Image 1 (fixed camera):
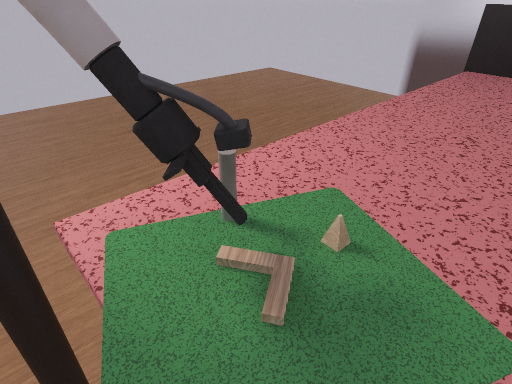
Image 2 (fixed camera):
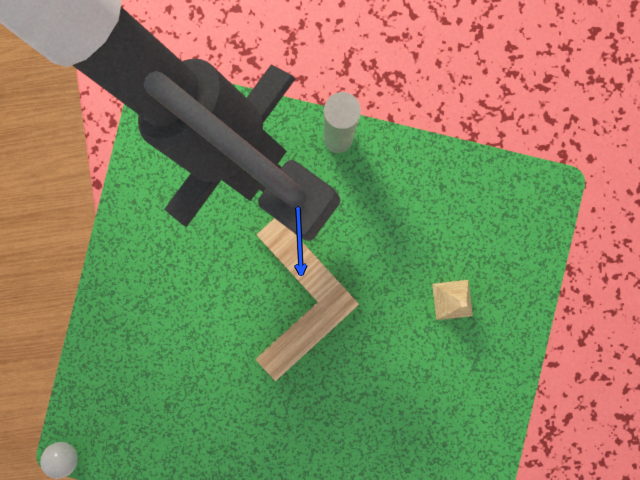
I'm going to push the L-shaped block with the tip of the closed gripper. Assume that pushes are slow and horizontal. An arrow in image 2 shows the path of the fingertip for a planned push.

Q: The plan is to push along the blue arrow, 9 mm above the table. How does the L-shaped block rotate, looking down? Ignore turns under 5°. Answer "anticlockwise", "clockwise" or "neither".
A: anticlockwise
